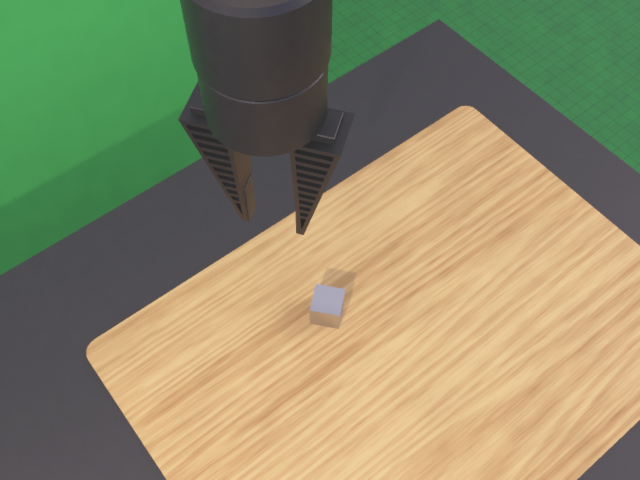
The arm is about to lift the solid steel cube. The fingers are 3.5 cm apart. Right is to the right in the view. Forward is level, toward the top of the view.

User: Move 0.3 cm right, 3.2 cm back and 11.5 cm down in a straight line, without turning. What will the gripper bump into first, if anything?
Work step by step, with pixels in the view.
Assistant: Path of the gripper's tip: (275, 220) to (284, 328)
Height above the table: 13.7 cm to 2.1 cm
Nothing is in the way.
Answer: Nothing
